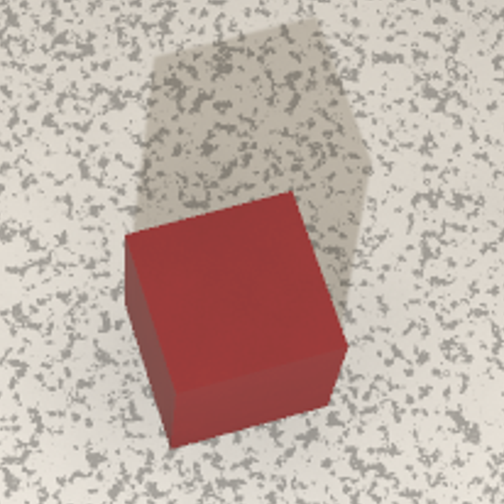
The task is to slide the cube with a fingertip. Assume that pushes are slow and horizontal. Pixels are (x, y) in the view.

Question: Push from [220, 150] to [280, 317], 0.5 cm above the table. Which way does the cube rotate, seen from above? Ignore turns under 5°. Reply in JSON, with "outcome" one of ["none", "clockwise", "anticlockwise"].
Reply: {"outcome": "clockwise"}

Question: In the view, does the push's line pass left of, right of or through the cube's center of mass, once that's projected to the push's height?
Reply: Right of it

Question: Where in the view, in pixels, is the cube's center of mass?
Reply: [229, 323]
